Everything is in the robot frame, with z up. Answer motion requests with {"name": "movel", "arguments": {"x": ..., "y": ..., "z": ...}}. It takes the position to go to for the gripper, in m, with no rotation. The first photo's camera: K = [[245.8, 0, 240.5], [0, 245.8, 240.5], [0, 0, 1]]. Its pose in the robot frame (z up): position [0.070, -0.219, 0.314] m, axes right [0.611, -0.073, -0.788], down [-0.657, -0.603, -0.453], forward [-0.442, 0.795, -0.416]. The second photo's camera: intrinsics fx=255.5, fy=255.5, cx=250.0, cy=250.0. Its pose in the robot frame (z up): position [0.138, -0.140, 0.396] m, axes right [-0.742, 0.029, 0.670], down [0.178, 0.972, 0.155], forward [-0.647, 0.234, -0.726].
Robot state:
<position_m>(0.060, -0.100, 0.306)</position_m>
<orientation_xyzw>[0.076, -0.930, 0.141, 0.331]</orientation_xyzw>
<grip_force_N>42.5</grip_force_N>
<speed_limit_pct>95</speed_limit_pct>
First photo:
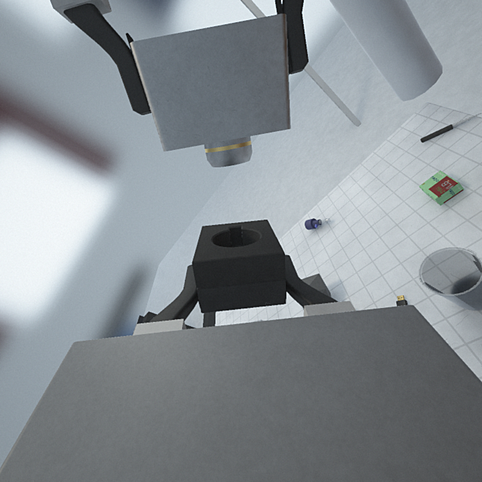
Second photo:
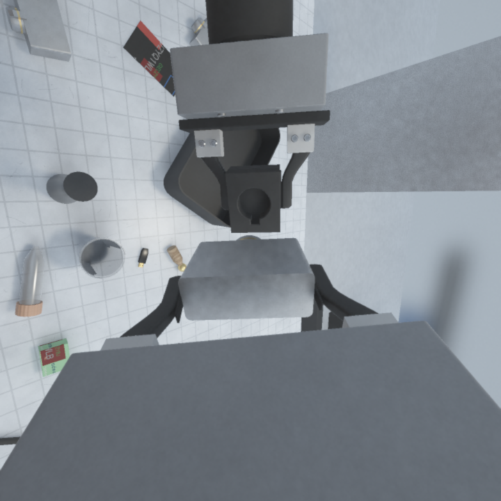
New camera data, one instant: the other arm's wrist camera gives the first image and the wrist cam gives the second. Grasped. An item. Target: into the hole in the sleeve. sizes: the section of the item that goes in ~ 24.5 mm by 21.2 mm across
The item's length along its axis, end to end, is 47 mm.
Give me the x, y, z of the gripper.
(0.060, -0.100, 0.306)
